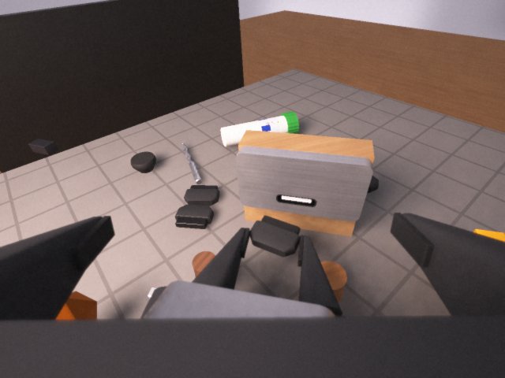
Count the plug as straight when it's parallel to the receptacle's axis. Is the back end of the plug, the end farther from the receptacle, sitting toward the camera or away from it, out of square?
Away from it

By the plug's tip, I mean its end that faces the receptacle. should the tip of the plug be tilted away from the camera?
yes

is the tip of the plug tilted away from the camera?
no

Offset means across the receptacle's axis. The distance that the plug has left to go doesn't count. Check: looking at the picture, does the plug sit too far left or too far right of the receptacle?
Too far left

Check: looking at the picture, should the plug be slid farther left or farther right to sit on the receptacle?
Farther right

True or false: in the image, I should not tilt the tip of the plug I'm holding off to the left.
False

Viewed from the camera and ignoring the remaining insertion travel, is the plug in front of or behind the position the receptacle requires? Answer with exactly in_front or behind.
behind

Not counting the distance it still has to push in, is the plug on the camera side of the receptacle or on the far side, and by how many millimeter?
On the far side, 3.8 mm.

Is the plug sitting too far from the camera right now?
Yes
